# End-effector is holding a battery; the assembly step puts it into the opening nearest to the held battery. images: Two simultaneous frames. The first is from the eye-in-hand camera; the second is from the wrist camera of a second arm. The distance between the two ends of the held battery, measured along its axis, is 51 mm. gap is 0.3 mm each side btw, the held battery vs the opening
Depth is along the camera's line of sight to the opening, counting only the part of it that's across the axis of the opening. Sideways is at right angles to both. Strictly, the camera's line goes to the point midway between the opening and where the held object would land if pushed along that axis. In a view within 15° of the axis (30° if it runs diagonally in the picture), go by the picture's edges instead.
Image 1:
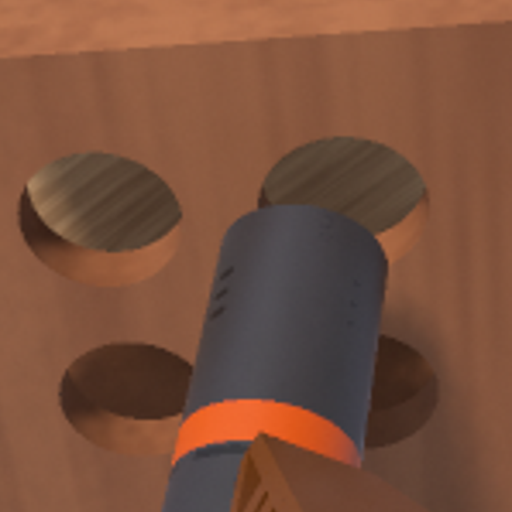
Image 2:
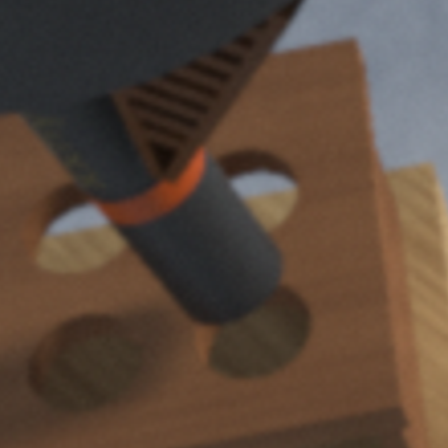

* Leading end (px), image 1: [304, 257]
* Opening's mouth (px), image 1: [343, 208]
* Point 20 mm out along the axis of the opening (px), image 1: [340, 355]
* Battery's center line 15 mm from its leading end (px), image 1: [278, 399]
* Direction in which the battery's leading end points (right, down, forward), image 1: [0.19, -0.77, 0.61]
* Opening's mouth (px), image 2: [253, 329]
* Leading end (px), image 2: [233, 282]
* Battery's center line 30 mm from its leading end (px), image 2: [105, 120]
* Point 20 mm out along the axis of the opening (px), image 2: [207, 236]
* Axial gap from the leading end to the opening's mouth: 6 mm
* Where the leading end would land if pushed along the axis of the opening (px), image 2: [247, 309]
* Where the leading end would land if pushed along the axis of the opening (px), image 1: [306, 215]

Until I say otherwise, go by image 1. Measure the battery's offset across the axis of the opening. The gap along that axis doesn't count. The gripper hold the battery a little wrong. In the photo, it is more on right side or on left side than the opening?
Left side

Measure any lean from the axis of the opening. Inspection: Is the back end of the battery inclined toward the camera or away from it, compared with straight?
The back end is inclined 13° away from the camera.

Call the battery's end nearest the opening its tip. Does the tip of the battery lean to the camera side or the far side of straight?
It leans to the camera side, by 13°.

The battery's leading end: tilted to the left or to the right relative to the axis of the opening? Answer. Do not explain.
Right

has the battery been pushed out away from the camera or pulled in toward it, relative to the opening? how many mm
pushed out away from the camera, 1 mm

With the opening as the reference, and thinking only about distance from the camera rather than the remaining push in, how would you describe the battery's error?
Further from the camera than the target

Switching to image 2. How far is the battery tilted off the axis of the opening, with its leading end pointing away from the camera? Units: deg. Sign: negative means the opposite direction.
-11
